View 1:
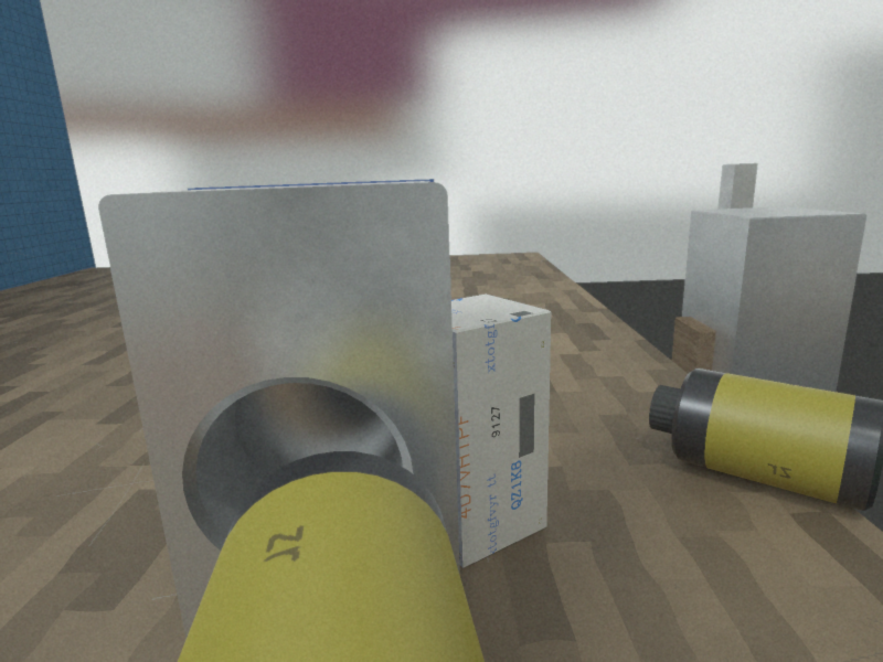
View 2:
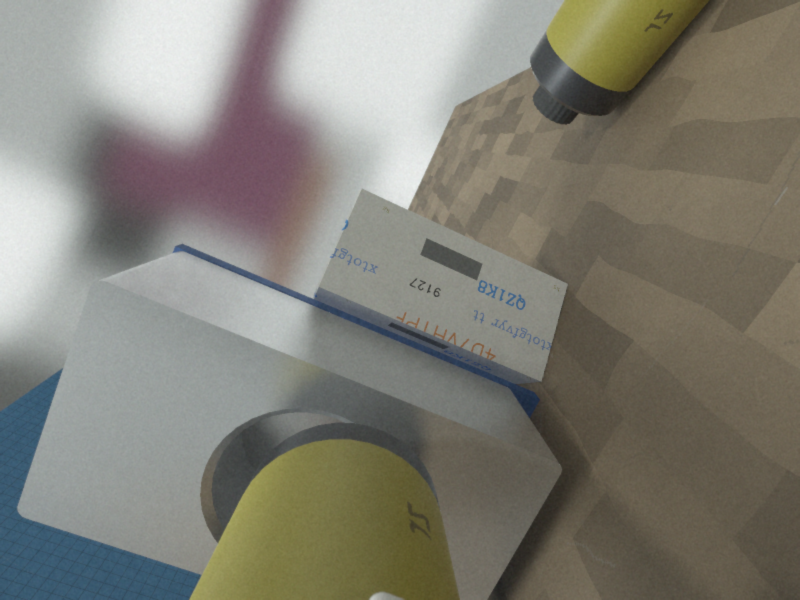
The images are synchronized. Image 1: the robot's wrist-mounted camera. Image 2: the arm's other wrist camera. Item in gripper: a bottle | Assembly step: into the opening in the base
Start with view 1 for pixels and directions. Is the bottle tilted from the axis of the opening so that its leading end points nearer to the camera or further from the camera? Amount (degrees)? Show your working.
If it were straight, the bottle would be seen about 38° from end-on
It's seen about 34° from end-on
Its back end leans 38 - 34 = 4° nearer to the camera, so its leading end points further from the camera
Answer: Further, 4 degrees

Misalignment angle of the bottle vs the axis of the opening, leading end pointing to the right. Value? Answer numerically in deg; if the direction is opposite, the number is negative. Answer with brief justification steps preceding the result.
Leading end at (340, 545)
20 mm back along its center line: (336, 621)
If it were straight, that would be at (327, 628)
The difference has a component of 8.0 px to the right
At about 6.39 px/mm, that's 8.0 / 6.39 = 1.3 mm
Its back end leans asin(1.3 / 20) = 4° that way, so its leading end points to the left
Answer: -4

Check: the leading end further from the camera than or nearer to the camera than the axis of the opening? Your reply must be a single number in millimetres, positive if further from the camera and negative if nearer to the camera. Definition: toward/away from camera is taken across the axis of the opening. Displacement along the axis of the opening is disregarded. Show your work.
View 1: leading end at (340, 545), opening at (300, 483)
View 2: leading end at (342, 509), opening at (301, 498)
Let g be the gap along the axis, d the offset away from view 1's camera, and s the offset to the right in view 1
s ≈ 10.5 mm
In view 1 it looks 9.0 mm out along the axis: 0.54 g + 0.84 d - 0.07 s = 9.0
In view 2 it looks 9.2 mm across the axis (right is positive): 0.88 d + 0.47 s = 9.2
Solving: g = 10.5 mm, d = 4.8 mm
Answer: 4.8
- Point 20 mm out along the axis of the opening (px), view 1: (279, 547)
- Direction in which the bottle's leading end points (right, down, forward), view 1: [-0.15, -0.21, 0.97]
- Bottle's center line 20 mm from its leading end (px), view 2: (334, 574)
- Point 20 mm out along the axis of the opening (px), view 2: (286, 563)
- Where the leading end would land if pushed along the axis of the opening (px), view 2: (345, 480)
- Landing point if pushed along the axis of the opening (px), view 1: (345, 512)

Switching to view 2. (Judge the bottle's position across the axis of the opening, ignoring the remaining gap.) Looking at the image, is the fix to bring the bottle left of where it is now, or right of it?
The fix is to bring it left.
